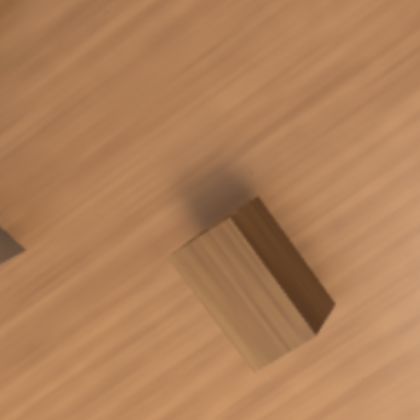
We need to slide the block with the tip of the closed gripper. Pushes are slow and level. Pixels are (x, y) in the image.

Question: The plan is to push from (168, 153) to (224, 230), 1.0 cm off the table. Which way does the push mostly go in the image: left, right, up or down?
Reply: down

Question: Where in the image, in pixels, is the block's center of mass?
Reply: (256, 282)

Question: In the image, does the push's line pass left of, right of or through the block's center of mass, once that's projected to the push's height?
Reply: Through it

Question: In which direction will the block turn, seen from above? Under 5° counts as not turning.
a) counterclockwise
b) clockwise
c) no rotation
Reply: c
